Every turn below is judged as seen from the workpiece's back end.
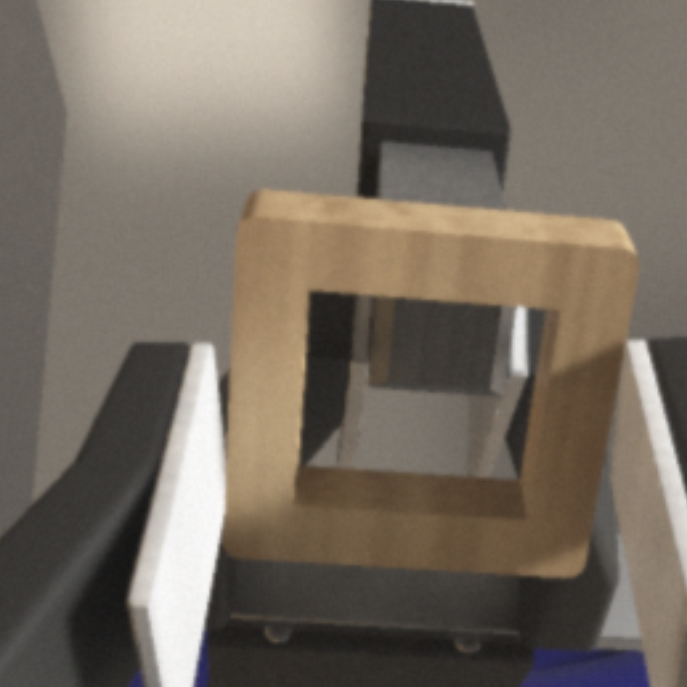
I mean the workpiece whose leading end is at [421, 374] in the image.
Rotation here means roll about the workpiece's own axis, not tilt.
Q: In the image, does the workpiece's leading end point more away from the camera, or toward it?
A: Away
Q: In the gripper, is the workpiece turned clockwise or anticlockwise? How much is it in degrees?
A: 6 degrees clockwise
